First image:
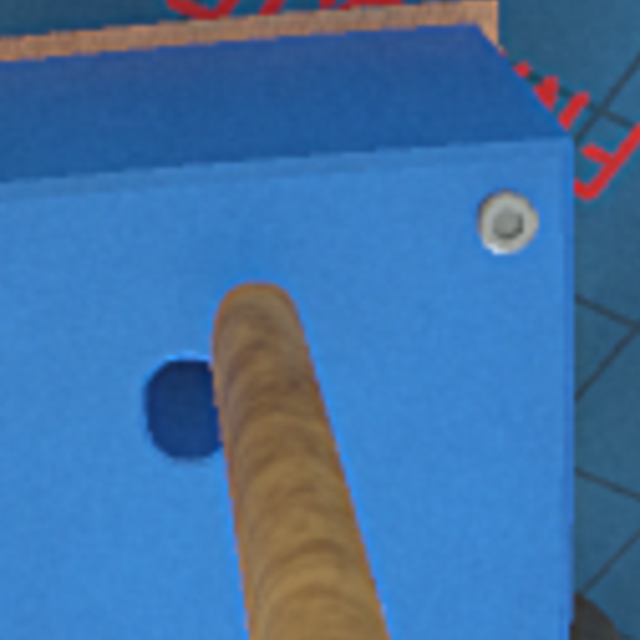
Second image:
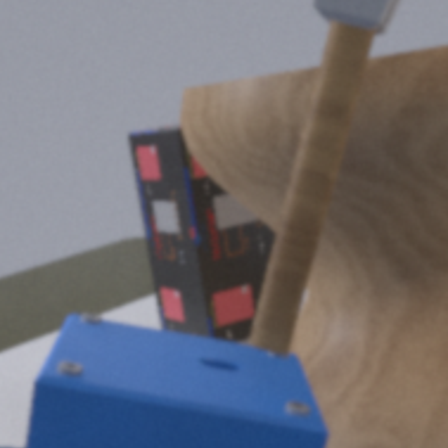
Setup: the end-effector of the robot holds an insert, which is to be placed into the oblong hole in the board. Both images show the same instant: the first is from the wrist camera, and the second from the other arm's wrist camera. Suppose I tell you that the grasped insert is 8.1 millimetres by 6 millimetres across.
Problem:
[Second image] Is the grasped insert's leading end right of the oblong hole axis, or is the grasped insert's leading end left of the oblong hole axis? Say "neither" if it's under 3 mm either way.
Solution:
right
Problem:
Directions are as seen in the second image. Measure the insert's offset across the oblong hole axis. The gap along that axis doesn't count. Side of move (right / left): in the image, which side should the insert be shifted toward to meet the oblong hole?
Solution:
Left
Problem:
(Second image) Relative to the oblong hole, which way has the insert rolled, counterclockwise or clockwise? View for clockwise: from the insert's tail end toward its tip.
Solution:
clockwise
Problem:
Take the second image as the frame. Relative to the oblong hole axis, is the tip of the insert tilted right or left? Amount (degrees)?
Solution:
left, 2.5°
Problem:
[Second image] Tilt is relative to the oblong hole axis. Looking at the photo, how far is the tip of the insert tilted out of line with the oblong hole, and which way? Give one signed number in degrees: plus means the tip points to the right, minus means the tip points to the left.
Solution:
-2.5°
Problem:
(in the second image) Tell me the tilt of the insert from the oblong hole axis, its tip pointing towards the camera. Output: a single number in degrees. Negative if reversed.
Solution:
0.0
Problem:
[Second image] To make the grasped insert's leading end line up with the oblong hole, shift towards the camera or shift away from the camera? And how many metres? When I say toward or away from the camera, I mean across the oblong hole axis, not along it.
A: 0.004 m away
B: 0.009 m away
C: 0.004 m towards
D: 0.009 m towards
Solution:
A
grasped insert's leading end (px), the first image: (254, 334)
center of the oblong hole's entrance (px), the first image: (188, 412)
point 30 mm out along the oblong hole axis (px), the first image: (204, 605)
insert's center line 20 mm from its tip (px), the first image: (276, 438)
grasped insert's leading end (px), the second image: (268, 348)
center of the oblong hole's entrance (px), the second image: (221, 364)
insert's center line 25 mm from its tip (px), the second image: (301, 223)
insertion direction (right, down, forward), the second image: [-0.18, 0.93, 0.33]
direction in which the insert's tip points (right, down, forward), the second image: [-0.23, 0.92, 0.33]
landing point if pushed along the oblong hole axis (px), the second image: (262, 378)
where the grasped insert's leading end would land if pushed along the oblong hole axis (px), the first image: (248, 304)
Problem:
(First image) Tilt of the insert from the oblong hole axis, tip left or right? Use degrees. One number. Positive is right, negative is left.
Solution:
-0.4
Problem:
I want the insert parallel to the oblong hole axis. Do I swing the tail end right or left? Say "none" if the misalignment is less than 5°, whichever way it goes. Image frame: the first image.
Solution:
none
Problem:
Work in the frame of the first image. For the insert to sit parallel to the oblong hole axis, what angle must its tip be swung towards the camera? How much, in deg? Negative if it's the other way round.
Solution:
2.5
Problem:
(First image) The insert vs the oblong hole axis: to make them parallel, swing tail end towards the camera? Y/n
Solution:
no
